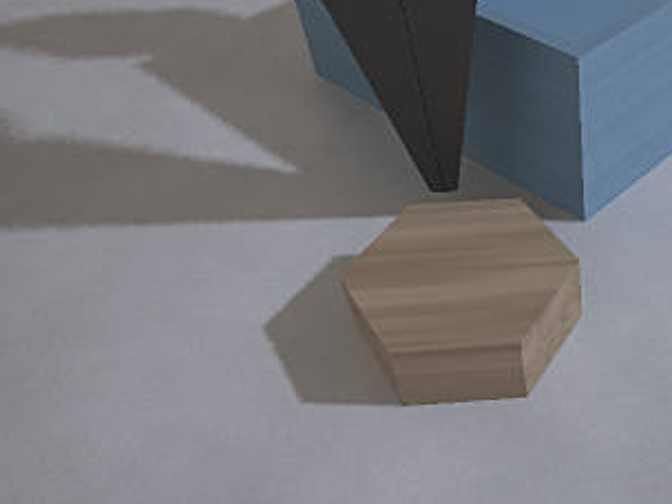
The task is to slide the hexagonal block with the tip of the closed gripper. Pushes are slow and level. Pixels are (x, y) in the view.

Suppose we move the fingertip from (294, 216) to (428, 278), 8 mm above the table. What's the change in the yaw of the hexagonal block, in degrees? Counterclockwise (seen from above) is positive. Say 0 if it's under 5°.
0
